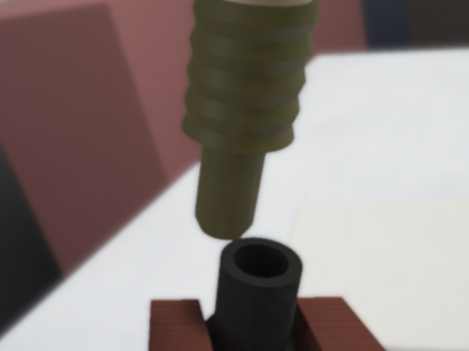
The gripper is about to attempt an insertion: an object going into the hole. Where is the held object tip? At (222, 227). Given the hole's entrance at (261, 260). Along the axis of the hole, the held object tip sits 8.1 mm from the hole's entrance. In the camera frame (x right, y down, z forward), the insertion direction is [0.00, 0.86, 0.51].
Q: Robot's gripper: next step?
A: Swing the object's rear end 2° to the left, pivoting on its tip. Move the object 4.9 mm to the right and 5.9 mm further from the camera. Then slide it straight in.
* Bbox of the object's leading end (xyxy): [199, 214, 245, 240]
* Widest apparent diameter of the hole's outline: 57 px
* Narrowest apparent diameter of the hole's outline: 33 px
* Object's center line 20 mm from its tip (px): (249, 50)
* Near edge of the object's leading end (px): (219, 240)
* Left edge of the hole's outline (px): (233, 256)
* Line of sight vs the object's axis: 57°
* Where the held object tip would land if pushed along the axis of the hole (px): (216, 283)
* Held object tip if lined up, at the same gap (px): (269, 205)
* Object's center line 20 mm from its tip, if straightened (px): (240, 50)
